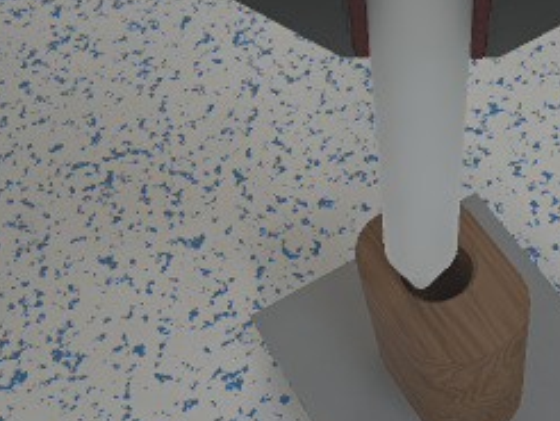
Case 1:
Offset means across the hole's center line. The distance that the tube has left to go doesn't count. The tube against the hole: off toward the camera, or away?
toward the camera

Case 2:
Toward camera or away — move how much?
3.4 mm away from the camera.

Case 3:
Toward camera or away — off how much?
3.4 mm toward the camera.

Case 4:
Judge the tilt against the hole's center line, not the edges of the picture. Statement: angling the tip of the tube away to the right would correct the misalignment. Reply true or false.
true

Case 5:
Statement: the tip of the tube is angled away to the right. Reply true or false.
false

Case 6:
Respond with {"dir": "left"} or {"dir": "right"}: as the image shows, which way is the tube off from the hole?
{"dir": "left"}

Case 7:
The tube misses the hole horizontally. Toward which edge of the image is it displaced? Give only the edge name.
left

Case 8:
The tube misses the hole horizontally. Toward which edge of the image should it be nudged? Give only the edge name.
right
